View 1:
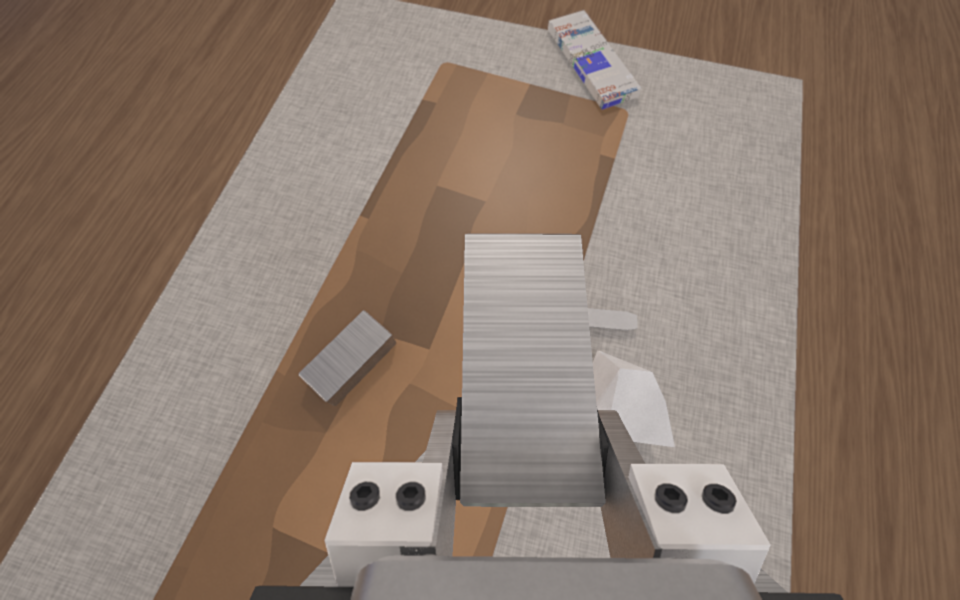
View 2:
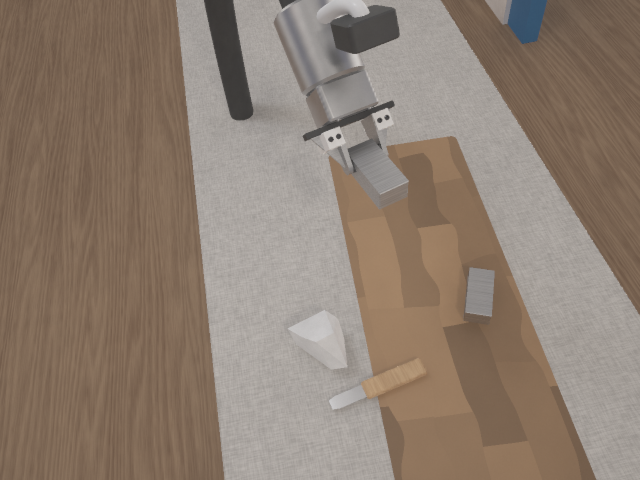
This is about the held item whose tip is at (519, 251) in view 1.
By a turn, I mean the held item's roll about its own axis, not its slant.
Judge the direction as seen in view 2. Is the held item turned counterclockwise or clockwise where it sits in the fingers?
counterclockwise
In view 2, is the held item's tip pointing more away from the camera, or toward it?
toward
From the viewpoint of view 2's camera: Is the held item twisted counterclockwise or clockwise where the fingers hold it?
counterclockwise
